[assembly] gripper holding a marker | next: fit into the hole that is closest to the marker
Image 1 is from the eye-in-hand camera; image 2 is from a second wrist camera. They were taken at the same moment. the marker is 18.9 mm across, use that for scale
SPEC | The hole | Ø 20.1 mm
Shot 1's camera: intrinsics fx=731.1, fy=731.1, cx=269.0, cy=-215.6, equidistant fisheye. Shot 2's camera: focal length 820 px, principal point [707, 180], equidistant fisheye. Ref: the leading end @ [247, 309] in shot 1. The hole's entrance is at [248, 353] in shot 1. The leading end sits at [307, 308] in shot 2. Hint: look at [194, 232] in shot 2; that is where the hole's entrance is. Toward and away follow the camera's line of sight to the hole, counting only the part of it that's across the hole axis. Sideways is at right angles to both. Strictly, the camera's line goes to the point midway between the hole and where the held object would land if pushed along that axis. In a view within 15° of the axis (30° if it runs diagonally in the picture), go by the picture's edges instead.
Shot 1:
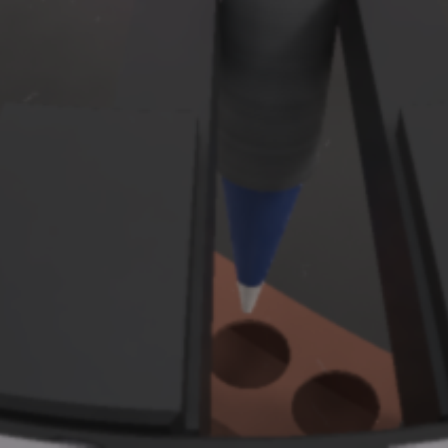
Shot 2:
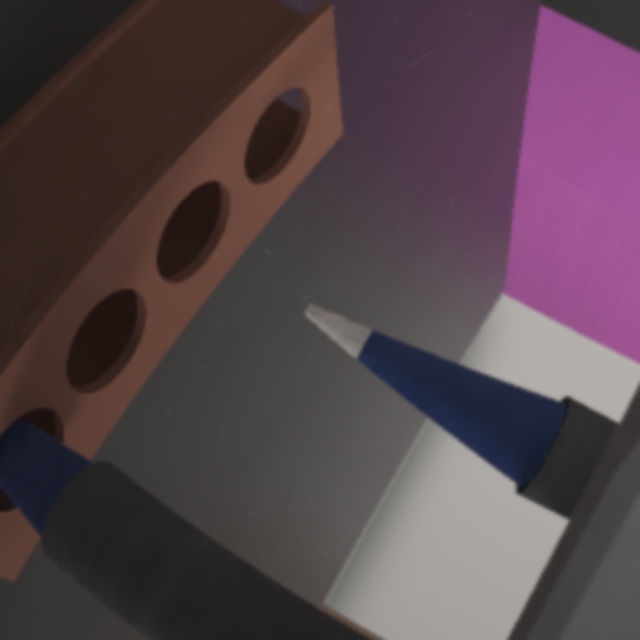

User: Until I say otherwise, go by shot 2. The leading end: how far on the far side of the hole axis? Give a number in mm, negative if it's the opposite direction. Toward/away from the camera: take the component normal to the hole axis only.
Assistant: -0.9
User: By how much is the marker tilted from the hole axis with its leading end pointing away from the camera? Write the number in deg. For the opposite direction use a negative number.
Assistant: -12
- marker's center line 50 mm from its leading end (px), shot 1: [266, 134]
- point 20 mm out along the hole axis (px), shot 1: [247, 318]
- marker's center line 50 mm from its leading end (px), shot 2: [570, 459]
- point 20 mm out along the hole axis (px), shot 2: [280, 289]
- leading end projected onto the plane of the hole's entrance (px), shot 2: [191, 233]
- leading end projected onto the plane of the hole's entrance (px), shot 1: [248, 356]
